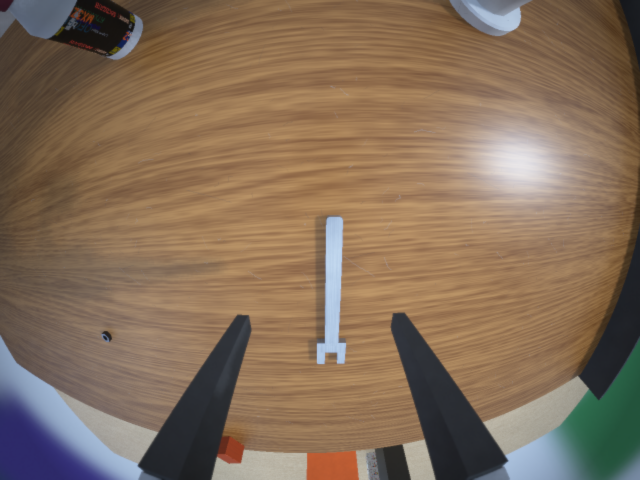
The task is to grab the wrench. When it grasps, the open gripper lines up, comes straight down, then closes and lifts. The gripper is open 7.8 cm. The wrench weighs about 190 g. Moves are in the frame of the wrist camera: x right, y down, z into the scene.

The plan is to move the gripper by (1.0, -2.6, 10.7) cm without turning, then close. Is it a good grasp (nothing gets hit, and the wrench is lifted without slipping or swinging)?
Yes

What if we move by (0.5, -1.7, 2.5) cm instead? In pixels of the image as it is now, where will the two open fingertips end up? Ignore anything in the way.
(267, 284) and (390, 282)

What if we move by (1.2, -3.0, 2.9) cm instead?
(278, 263) and (398, 261)

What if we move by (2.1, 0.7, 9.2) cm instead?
(300, 298) and (386, 296)

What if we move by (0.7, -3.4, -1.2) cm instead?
(254, 262) and (414, 260)

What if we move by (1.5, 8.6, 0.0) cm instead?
(284, 438) and (400, 432)

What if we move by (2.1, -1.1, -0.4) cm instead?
(286, 307) and (430, 301)

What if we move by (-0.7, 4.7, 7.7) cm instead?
(267, 345) and (356, 344)
